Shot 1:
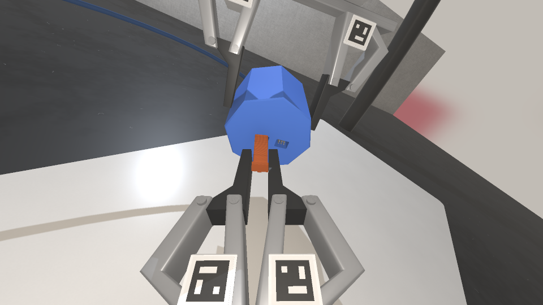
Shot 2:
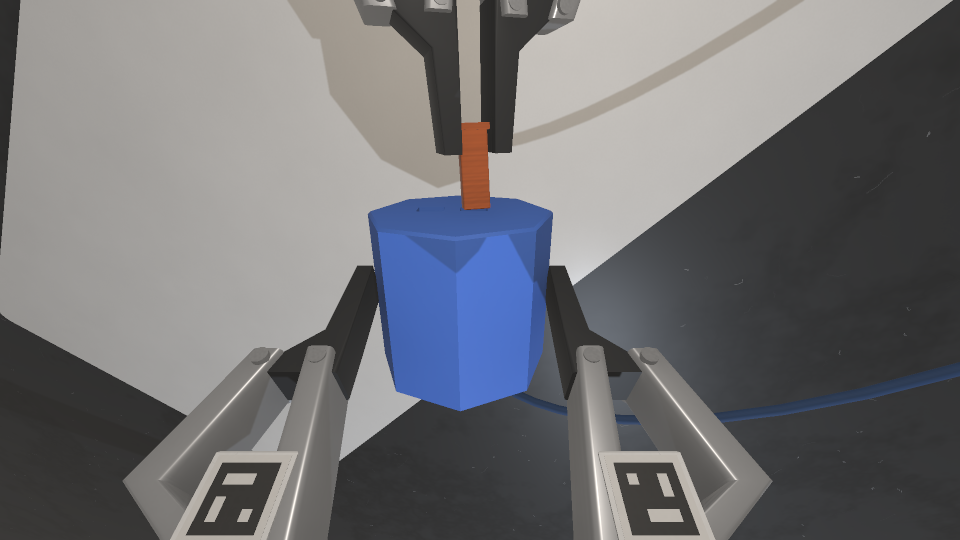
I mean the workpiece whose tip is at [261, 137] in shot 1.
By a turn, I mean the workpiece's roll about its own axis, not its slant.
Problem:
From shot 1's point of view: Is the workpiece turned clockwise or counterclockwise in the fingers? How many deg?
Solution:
7.3° clockwise
